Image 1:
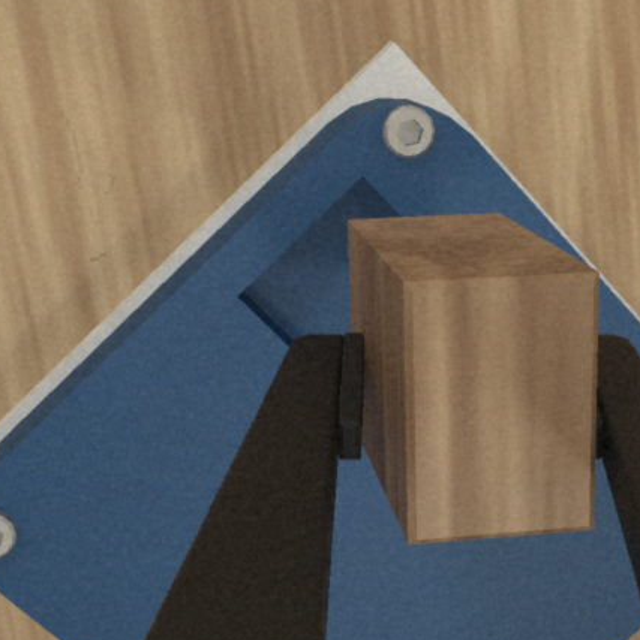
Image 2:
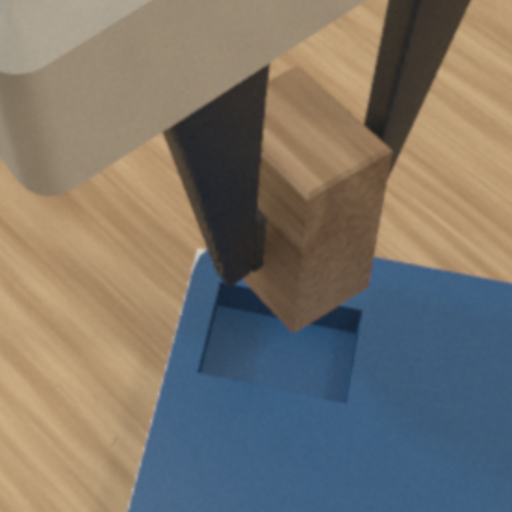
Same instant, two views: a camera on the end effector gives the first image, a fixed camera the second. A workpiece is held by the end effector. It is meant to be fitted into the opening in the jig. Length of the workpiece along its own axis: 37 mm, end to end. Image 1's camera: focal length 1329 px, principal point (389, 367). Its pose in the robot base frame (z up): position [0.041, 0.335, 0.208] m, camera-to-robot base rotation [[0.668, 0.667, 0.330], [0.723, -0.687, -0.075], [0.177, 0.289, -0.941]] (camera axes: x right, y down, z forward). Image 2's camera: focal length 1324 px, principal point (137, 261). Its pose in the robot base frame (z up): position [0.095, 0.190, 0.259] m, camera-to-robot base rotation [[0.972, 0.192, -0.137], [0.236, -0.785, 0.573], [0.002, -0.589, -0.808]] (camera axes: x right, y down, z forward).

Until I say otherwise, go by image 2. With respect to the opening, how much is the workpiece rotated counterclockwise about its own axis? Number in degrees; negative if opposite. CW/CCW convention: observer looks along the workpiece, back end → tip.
-41.9
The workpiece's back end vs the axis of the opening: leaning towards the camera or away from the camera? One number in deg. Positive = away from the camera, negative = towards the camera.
0.9
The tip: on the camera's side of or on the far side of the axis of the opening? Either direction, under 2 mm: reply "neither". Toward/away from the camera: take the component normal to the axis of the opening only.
Far side
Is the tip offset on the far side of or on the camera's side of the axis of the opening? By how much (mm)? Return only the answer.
Far side, 4.5 mm
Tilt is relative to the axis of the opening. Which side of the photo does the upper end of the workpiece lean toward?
The left.
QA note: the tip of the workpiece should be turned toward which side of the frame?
Left
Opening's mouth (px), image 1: (376, 314)
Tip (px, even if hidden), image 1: (424, 319)
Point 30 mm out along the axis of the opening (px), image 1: (424, 387)
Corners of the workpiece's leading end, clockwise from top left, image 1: (353, 224), (491, 218), (492, 408), (358, 417)
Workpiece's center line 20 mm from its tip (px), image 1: (462, 363)
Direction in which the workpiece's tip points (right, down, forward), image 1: [-0.16, -0.25, 0.95]
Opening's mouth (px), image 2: (281, 340)
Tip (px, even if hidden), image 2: (289, 268)
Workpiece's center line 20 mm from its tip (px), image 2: (295, 196)
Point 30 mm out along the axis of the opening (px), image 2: (297, 244)
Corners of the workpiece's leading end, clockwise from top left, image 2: (217, 249), (284, 210), (362, 288), (293, 331)
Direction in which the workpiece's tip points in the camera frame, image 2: [0.03, 0.61, 0.79]
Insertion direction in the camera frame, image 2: [0.00, 0.59, 0.81]
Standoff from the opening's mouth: 16.7 mm
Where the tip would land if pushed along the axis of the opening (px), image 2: (280, 320)
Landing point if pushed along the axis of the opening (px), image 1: (397, 284)
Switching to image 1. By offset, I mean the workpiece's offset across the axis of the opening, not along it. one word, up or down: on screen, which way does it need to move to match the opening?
down
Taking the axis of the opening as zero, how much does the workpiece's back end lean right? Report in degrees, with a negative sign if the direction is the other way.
-1.0
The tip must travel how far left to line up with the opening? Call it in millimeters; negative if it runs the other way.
2.6
